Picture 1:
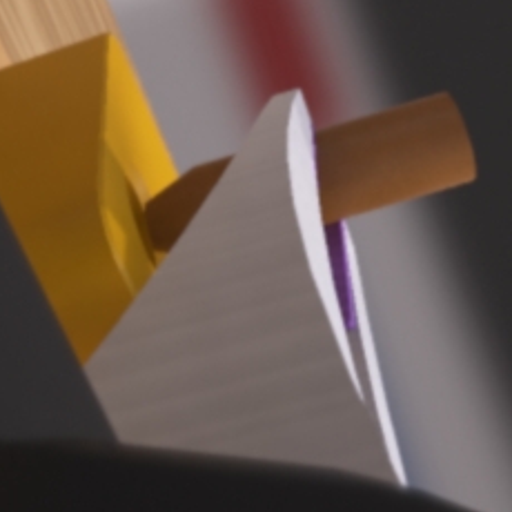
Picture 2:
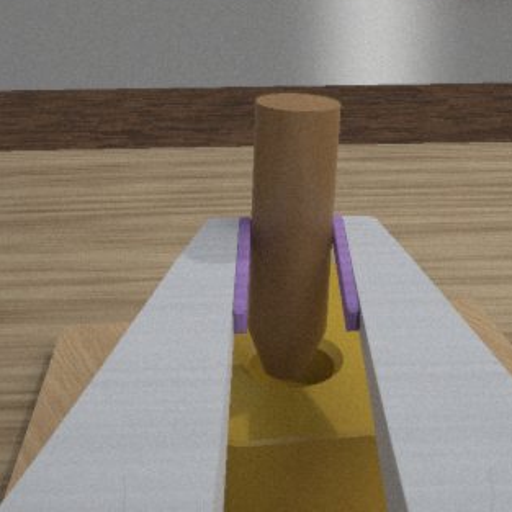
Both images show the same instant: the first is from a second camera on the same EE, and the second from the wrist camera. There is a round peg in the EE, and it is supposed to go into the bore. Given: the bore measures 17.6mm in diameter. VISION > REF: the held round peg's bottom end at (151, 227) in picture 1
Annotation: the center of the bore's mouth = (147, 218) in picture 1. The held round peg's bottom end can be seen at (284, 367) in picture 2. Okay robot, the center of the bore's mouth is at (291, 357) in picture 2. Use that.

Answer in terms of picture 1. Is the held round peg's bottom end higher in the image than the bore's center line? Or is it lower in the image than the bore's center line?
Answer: Lower
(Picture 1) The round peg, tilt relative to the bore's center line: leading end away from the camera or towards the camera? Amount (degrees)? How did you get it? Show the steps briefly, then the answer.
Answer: Leading end at (151, 227)
50 mm back along its center line: (443, 140)
If it were straight, that would be at (438, 123)
The difference has a component of 0.6 px away from the camera
At about 1.05 px/mm, that's 0.6 / 1.05 = 0.6 mm
Its tail end leans asin(0.6 / 50) = 1° that way, so its leading end points towards the camera
Answer: 1 degree towards
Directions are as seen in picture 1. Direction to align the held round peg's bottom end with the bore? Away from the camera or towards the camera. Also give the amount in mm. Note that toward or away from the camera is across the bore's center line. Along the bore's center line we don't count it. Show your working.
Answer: Picture 1: leading end at (151, 227), bore at (147, 218)
Picture 2: leading end at (284, 367), bore at (291, 357)
Let g be the gap along the axis, d the offset away from picture 1's camera, and s the offset downward in picture 1
s ≈ 1.6 mm
In picture 1 it looks 0.3 mm out along the axis: 0.98 g + 0.18 d = 0.3
In picture 2 it looks -1.3 mm across the axis (right is positive): 0.45 d + 0.89 s = -1.3
Solving: g = 1.4 mm, d = -6.1 mm
Answer: 6.1 mm away
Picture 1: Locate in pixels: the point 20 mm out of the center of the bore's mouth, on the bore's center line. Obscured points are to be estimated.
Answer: (258, 178)
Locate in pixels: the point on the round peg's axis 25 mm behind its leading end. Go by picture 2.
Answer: (290, 246)
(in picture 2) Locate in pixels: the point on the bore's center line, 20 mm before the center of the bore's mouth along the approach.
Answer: (290, 264)
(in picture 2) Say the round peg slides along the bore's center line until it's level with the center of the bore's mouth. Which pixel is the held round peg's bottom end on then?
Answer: (284, 374)
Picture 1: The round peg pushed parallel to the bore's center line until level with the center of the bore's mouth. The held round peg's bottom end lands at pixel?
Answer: (143, 230)
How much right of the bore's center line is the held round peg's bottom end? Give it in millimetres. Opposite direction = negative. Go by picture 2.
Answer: -1.3
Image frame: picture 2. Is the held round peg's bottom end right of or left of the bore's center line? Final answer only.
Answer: Left
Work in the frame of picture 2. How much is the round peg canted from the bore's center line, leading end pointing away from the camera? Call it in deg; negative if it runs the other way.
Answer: +1
